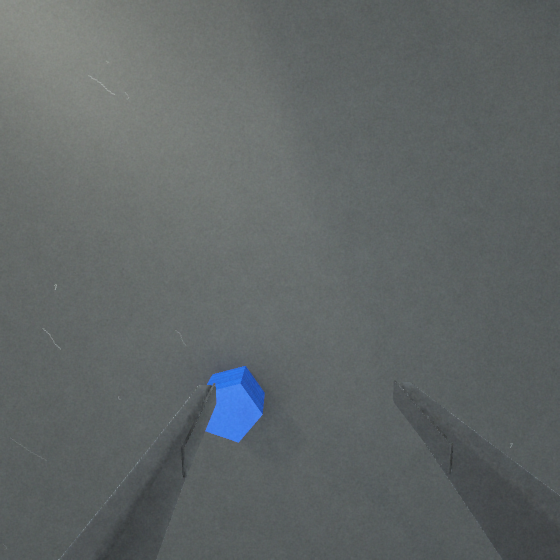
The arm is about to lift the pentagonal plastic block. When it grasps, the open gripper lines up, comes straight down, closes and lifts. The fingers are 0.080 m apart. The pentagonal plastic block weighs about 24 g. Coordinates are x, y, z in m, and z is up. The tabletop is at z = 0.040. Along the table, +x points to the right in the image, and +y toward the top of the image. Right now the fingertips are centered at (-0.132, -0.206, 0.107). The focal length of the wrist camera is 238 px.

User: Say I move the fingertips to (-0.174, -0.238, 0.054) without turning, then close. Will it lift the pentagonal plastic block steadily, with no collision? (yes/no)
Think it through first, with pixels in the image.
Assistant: Open fingertips: (176, 391) and (292, 390)
Their height above the table: 0.014 m
Way in: clear.
The fingers overlap it by 0.010 m from their tips.
Width at the pads: 0.035 m
Once gripped, the pads press on it about 20° from head-on.
Weight: about 24 g
Center of mass: (232, 401), 0.009 m horizontally from the middle of where it's gripped
The pads can hold that.
Answer: yes

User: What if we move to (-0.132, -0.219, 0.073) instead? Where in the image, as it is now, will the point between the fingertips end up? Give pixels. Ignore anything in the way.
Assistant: (298, 379)

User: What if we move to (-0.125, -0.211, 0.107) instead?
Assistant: (320, 401)

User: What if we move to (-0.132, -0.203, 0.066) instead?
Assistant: (297, 348)

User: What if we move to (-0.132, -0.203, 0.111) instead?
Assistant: (305, 390)

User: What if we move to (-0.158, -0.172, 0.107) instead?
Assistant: (244, 318)

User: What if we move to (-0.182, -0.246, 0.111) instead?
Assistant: (193, 481)
